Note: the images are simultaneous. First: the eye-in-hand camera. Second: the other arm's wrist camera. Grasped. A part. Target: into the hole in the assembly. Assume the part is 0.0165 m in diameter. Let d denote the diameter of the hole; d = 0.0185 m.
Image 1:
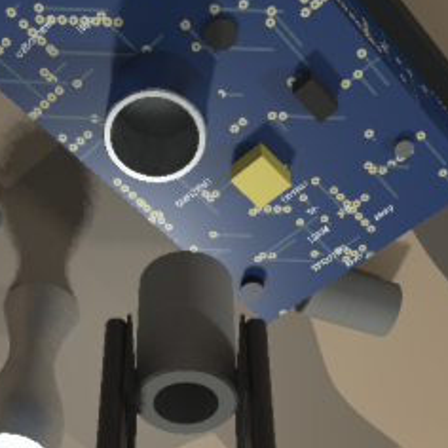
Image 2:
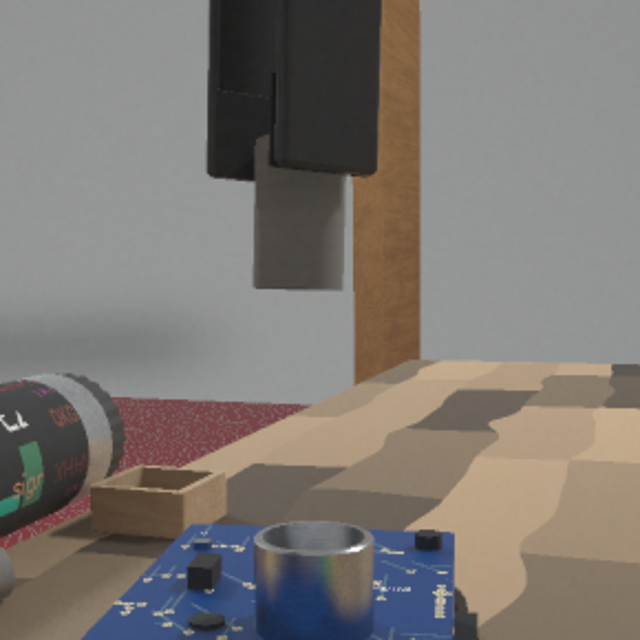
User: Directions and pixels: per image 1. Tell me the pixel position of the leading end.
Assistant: [186, 286]
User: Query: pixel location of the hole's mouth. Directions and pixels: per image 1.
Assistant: [154, 138]
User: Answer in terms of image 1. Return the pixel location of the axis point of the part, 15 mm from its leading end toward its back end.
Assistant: [186, 348]
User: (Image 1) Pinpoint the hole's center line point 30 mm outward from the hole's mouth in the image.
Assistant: [146, 223]
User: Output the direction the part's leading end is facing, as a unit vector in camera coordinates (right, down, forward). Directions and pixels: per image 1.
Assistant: [0.00, -0.76, 0.65]
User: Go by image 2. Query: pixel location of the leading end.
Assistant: [297, 288]
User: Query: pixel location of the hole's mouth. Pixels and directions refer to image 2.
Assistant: [313, 535]
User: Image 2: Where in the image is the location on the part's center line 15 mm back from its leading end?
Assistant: [299, 206]
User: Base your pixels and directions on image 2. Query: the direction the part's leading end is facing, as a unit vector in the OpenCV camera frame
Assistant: [-0.02, 1.00, 0.06]
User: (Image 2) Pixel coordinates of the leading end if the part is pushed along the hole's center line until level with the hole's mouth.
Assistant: [301, 524]
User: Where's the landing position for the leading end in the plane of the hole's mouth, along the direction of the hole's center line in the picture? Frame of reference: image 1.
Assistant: [192, 153]
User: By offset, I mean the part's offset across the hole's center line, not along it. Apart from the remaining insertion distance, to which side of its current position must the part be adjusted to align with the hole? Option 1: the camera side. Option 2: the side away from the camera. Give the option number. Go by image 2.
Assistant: 1
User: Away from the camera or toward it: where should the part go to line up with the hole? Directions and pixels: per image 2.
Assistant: Toward it
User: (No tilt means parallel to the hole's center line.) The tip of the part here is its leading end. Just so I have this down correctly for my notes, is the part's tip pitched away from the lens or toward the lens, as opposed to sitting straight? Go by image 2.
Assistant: Toward
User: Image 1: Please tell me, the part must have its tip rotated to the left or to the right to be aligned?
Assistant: To the right.
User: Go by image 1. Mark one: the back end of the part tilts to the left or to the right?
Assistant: right
